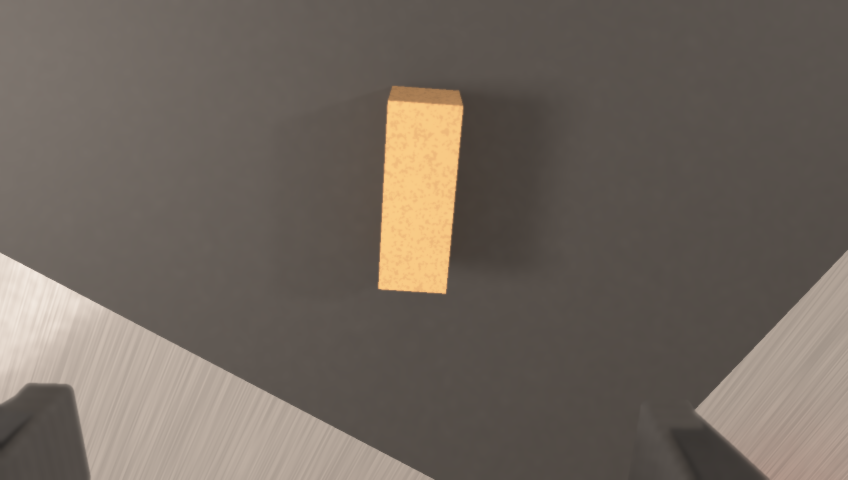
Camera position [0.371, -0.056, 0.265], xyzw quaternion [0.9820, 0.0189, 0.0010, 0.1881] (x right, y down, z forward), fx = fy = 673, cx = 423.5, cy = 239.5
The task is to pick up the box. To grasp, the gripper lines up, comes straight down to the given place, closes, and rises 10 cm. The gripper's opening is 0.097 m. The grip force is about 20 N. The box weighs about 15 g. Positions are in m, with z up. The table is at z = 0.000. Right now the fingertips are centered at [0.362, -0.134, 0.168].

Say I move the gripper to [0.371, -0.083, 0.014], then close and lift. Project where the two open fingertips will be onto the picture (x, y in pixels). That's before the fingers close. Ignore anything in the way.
[291, 47] and [559, 54]

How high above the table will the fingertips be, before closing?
0.014 m

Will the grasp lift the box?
No.
